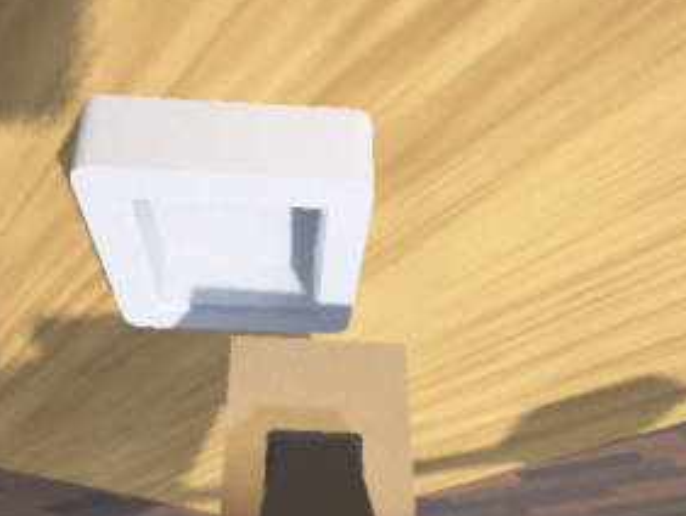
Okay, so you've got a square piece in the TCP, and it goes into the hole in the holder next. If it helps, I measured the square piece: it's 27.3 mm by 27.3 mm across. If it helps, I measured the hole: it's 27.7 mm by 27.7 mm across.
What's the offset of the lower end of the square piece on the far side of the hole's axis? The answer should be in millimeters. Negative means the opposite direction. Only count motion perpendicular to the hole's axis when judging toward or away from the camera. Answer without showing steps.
12.2
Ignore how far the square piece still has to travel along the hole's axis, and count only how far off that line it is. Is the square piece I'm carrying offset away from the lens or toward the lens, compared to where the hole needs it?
It's offset away from the lens.
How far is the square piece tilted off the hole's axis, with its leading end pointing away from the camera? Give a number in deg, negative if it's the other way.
0
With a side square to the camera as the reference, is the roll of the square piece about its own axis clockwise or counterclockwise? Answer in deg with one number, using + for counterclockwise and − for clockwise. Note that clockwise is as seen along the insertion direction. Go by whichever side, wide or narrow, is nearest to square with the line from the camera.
-4
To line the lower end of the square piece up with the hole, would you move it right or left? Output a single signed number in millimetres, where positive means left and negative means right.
14.5
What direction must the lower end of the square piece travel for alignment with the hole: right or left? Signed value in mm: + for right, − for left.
-14.5
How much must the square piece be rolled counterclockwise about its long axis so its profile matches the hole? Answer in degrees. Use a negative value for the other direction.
1
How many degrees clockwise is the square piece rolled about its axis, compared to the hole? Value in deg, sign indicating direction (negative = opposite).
1
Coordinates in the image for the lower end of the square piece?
[313, 378]
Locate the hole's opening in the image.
[231, 264]
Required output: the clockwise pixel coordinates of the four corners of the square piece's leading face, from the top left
[231, 335], [406, 343], [378, 412], [236, 407]
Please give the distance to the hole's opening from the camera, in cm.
11.6 cm
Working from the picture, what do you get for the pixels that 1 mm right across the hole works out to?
6.2
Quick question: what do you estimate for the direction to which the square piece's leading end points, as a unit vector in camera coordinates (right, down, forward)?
[0.00, -0.92, 0.40]
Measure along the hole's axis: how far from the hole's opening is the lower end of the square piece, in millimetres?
14.0 mm
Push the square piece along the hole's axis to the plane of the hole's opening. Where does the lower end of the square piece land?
[314, 309]
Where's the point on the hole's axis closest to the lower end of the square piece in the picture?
[226, 339]
